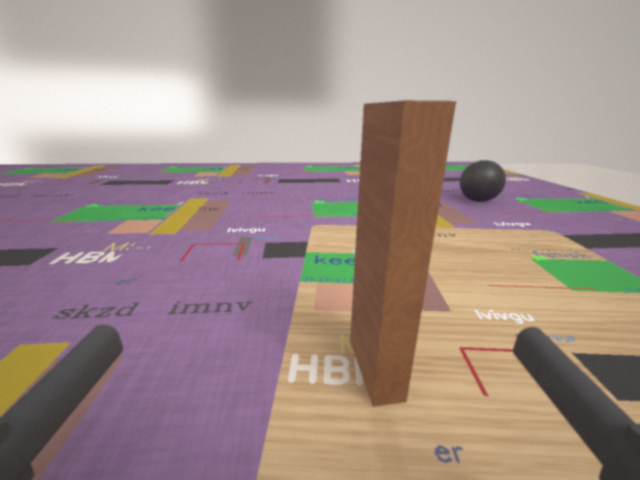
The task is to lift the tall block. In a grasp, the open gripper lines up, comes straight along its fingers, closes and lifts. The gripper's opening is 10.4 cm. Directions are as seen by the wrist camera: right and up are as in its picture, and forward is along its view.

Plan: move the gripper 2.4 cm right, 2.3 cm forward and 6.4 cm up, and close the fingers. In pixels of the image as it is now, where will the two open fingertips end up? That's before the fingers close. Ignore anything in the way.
(235, 129) and (540, 131)

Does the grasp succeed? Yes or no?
Yes

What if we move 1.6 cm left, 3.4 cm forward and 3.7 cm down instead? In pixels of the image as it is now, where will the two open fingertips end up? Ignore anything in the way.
(138, 409) and (413, 410)

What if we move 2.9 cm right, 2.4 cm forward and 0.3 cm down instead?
(251, 323) and (552, 325)
